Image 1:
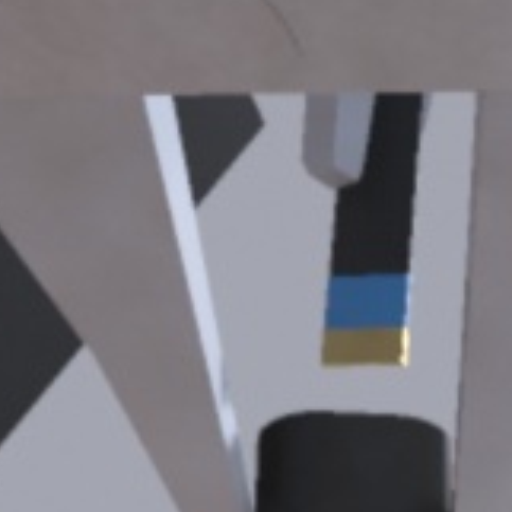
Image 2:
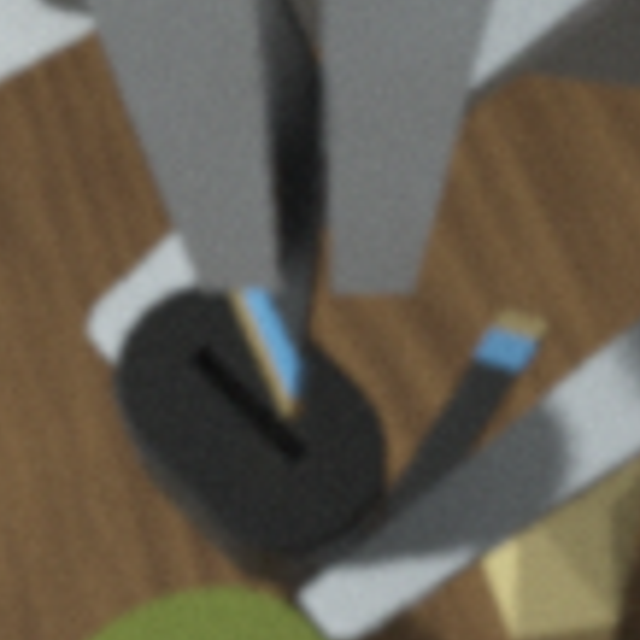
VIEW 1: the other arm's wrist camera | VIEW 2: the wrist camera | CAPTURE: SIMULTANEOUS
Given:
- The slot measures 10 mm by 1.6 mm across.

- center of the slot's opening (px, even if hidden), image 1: [358, 435]
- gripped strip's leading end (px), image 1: [362, 364]
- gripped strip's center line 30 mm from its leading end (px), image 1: [383, 107]
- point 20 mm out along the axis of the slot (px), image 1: [361, 273]
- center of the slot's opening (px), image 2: [251, 404]
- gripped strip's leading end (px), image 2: [266, 357]
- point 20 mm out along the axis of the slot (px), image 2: [235, 332]
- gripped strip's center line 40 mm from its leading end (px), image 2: [297, 70]
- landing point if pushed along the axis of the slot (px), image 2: [271, 383]
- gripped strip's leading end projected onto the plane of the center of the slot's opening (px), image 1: [361, 428]
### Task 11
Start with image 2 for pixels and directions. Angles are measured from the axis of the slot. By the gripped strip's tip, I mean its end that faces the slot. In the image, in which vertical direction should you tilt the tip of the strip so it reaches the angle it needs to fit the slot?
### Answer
Up
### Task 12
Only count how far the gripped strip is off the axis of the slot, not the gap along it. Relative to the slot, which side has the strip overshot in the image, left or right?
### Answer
Right
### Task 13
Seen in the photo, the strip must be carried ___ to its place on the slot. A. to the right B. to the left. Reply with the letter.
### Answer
B
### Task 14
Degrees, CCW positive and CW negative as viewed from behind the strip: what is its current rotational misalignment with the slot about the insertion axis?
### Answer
-21.1°
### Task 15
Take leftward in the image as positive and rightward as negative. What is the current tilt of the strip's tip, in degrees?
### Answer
4.6°
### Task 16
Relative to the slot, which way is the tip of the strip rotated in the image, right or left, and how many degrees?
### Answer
Left, 4.6 degrees
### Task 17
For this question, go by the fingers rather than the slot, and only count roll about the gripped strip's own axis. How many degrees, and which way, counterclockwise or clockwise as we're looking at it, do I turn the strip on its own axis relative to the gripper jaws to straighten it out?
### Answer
24.8 degrees clockwise
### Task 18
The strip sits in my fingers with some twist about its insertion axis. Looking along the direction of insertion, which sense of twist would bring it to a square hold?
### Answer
Clockwise
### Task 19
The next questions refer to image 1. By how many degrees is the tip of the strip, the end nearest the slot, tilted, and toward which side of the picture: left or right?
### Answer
3.4° to the left
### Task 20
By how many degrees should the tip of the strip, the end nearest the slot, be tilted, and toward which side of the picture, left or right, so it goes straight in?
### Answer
3.4° to the right
